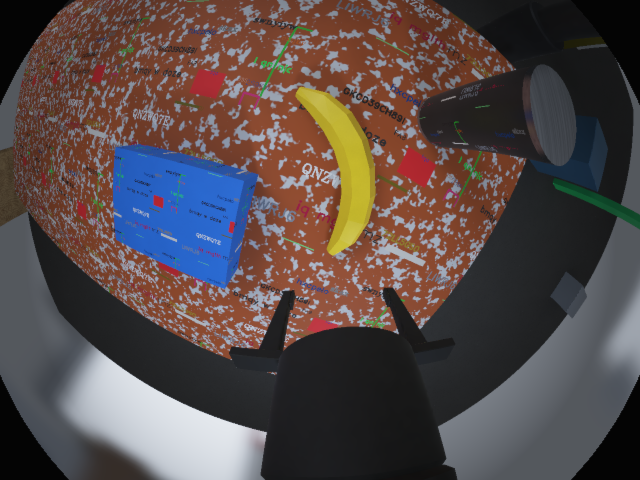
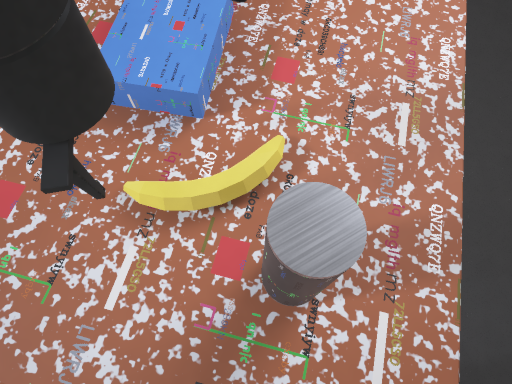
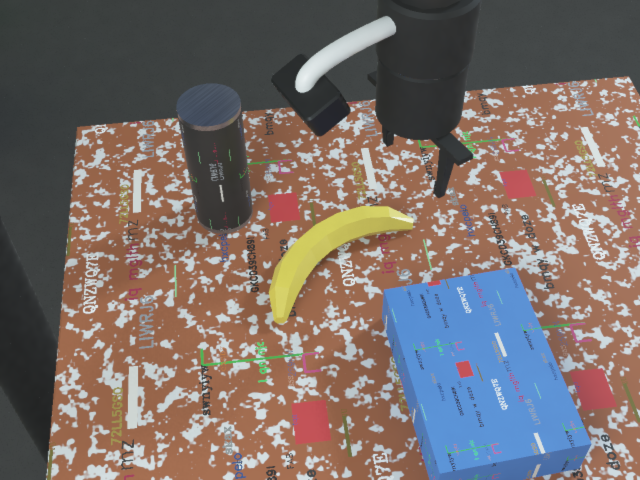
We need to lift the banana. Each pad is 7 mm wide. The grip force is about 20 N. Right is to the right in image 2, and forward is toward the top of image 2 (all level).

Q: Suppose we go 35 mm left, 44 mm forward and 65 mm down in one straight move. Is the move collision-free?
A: Yes.
